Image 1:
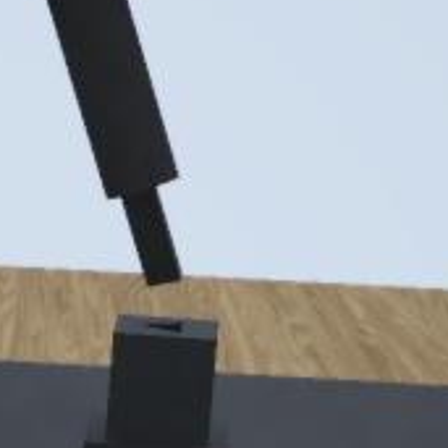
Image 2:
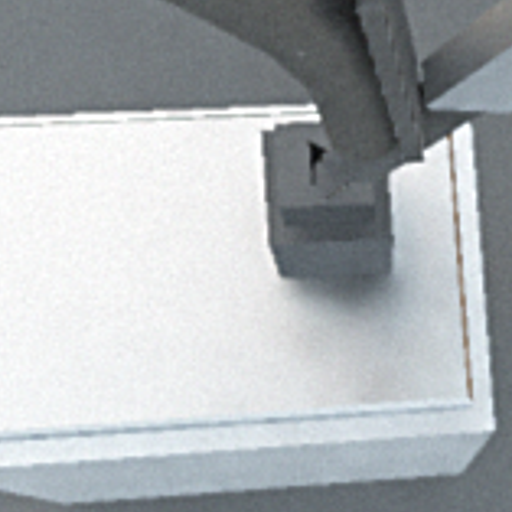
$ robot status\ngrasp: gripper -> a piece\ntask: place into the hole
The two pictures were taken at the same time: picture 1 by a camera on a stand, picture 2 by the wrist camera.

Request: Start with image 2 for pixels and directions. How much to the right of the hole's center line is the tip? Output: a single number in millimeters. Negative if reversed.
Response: 0.4
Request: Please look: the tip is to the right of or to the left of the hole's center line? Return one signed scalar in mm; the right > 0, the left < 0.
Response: 0.4
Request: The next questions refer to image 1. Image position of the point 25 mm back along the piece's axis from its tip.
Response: (99, 40)
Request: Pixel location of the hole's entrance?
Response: (166, 326)
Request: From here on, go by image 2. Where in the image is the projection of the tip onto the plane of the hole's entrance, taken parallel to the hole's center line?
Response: (326, 193)
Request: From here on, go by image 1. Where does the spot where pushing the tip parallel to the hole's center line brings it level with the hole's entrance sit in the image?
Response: (167, 319)
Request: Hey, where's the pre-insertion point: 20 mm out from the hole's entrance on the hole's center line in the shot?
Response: (183, 125)
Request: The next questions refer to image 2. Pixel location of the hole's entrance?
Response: (324, 162)
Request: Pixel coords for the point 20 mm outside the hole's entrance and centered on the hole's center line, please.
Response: (317, 116)
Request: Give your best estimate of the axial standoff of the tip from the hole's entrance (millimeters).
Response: 4.1 mm
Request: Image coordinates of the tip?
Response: (325, 185)
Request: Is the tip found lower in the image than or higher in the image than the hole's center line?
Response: lower
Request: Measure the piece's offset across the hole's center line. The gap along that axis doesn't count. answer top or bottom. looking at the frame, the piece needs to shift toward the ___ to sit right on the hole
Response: top
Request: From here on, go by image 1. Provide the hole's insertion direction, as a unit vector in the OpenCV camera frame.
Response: [-0.03, 0.95, 0.30]
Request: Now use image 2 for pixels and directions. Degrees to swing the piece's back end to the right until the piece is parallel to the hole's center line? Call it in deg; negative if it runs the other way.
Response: -20.6
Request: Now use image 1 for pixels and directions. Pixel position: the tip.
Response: (170, 280)
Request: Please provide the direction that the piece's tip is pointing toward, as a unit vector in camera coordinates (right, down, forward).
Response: [0.32, 0.92, 0.23]
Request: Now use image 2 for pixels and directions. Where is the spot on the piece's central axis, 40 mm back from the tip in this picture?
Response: (477, 80)
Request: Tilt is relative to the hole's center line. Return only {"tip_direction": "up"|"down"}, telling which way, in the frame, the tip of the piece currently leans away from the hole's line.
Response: {"tip_direction": "down"}
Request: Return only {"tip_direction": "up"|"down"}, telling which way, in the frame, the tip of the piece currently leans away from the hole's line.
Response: {"tip_direction": "down"}
